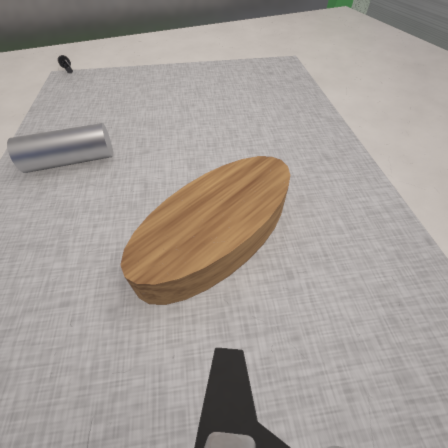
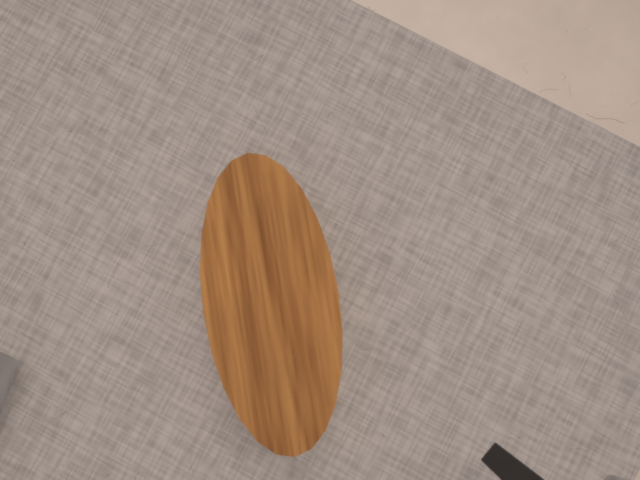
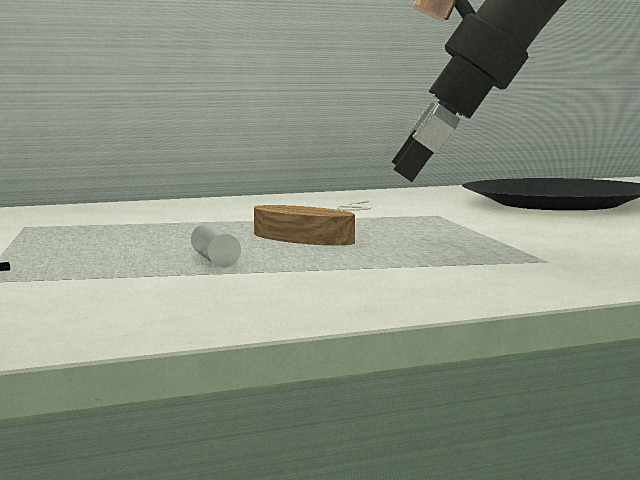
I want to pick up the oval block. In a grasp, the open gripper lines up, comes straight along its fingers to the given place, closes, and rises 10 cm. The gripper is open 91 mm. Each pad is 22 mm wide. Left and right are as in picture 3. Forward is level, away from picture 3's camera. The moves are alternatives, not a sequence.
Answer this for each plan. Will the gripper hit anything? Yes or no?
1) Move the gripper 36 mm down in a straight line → No
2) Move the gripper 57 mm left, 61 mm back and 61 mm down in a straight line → Yes
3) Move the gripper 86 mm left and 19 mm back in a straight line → No
